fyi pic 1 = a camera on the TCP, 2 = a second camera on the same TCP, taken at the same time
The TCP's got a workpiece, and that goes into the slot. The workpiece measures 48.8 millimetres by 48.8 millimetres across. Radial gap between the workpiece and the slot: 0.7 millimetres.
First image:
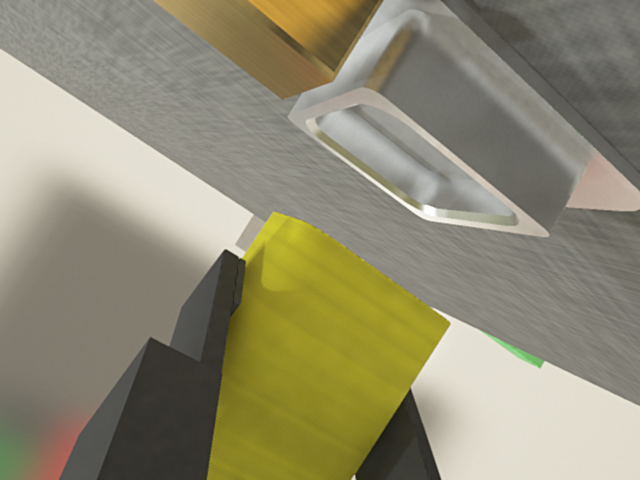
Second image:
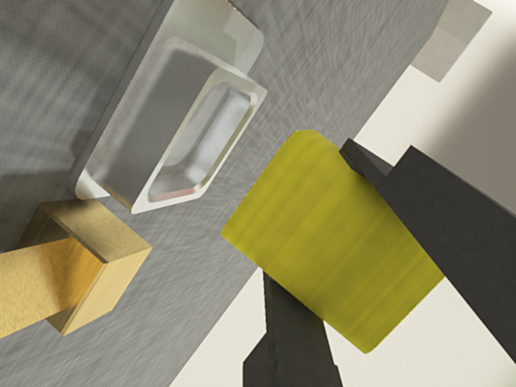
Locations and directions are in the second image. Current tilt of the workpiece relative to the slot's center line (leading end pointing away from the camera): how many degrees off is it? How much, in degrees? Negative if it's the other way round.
-2

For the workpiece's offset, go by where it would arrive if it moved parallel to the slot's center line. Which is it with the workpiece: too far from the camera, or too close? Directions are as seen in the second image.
Too far from the camera, 2.8 mm.

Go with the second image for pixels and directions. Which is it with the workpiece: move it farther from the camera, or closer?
Move it closer to the camera, 2.8 mm.

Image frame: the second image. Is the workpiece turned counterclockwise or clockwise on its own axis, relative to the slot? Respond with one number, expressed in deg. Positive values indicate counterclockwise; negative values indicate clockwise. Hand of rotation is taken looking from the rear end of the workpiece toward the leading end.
2

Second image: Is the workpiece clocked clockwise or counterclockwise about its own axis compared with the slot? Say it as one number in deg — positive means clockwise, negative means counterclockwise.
-2

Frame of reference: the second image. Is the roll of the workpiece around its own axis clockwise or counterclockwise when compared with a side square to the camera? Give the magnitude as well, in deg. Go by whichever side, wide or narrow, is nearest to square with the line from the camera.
Counterclockwise, 15°

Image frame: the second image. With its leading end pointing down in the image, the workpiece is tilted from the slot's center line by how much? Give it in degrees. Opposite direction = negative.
-1
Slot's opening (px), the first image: (403, 170)
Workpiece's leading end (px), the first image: (355, 263)
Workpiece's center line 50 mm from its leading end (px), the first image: (256, 412)
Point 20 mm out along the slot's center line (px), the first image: (367, 231)
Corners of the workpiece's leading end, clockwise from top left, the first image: (269, 209), (312, 222), (462, 329), (384, 289)
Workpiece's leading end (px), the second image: (270, 179)
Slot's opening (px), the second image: (207, 145)
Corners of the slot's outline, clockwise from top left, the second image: (214, 83), (259, 99), (202, 189), (143, 201)
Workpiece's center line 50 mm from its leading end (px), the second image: (371, 258)
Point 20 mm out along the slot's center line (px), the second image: (245, 174)
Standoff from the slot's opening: 28.8 mm
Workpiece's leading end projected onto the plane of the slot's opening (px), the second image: (215, 138)
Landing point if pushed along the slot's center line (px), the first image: (406, 177)

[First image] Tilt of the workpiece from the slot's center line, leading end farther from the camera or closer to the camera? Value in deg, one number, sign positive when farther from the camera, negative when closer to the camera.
-1
